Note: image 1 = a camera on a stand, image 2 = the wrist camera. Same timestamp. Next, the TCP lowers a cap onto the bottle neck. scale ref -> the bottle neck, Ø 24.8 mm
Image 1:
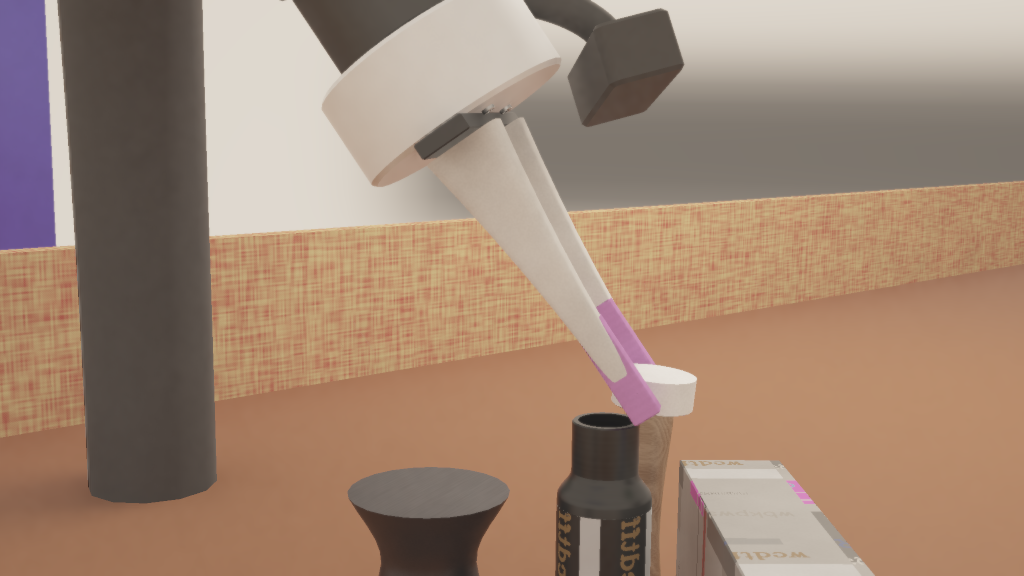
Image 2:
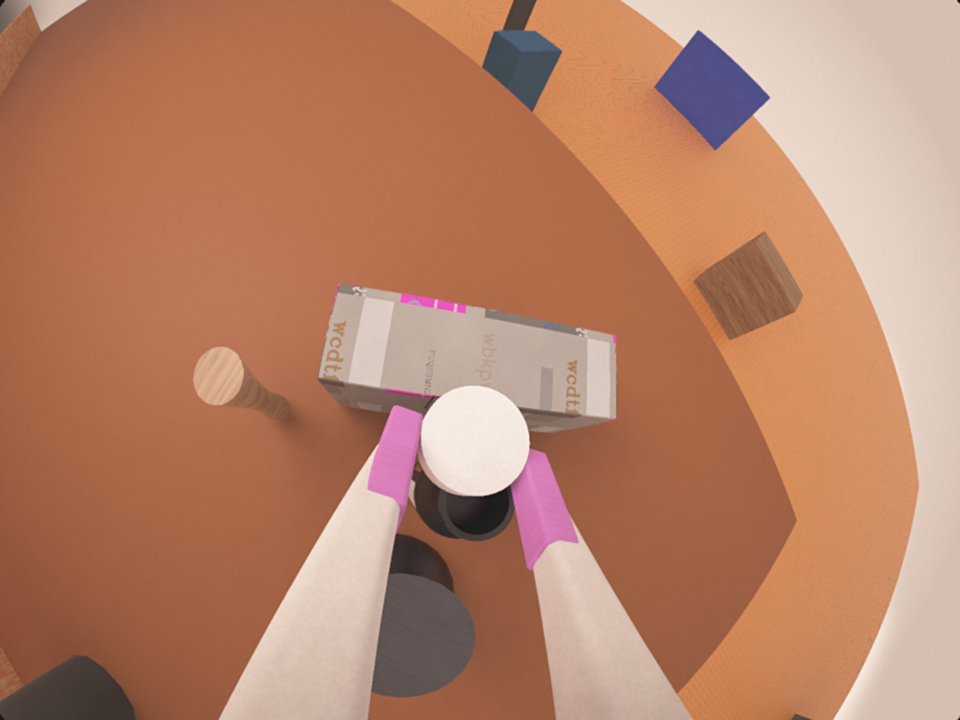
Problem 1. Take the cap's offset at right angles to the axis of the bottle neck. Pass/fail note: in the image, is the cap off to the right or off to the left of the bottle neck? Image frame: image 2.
Off to the left
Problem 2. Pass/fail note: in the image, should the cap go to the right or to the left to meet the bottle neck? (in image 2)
To the right
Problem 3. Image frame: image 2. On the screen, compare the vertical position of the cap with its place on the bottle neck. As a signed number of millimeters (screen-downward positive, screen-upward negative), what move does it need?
+18.1 mm
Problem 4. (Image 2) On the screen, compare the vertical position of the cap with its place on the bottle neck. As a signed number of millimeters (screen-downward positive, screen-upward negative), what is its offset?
-18.1 mm
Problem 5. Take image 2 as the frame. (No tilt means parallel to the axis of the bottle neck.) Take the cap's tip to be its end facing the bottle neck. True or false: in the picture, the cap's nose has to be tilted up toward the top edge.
True
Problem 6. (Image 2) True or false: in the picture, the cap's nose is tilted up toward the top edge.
False
